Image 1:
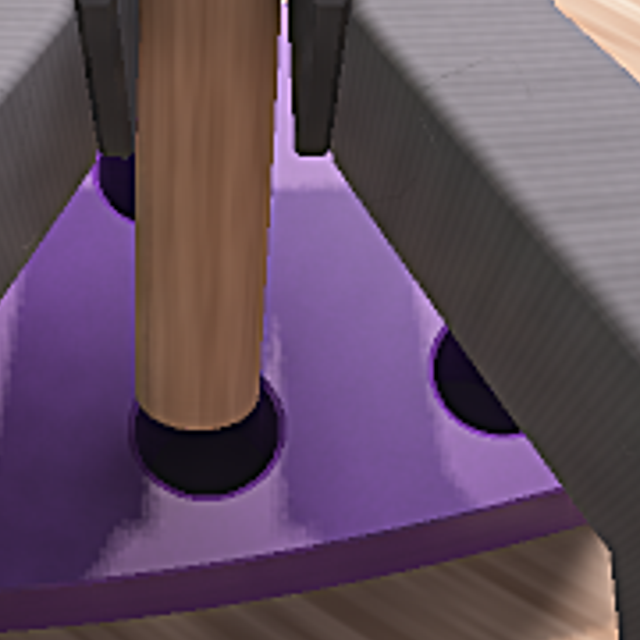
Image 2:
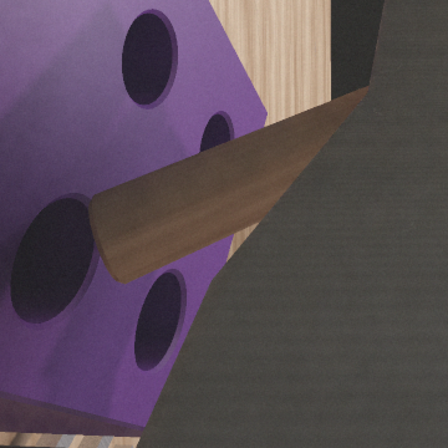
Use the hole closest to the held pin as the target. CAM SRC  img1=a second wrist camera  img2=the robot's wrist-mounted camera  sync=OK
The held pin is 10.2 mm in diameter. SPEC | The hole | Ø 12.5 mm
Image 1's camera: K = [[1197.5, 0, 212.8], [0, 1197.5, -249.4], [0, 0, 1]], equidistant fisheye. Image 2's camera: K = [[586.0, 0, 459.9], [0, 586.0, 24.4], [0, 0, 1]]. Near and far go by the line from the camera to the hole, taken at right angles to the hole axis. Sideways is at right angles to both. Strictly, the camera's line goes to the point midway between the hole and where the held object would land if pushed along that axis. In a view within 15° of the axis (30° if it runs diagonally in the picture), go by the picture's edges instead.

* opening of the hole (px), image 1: (206, 427)
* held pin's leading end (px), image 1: (197, 395)
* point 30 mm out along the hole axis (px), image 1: (202, 311)
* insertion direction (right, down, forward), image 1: [0.01, 0.73, 0.68]
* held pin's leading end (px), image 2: (105, 240)
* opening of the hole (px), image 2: (61, 258)
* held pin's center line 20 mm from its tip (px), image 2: (285, 163)
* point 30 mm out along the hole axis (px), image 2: (338, 266)
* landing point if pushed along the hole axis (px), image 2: (66, 239)
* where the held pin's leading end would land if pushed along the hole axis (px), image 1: (197, 408)

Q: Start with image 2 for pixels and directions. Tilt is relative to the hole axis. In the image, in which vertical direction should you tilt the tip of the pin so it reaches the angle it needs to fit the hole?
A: Up

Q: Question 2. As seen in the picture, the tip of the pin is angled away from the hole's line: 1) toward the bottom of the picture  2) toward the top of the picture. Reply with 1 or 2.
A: 1

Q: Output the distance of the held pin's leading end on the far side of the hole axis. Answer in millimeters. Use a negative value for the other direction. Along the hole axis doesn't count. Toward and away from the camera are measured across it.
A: 0

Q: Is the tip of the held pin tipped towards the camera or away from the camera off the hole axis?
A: towards

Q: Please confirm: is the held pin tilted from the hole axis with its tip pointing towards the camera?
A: yes

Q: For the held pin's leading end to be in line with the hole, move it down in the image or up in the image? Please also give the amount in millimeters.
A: down, 2 mm

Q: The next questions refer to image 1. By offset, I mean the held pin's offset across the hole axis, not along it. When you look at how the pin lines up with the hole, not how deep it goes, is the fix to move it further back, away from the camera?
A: No

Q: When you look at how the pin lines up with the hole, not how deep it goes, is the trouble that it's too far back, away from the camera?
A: Yes
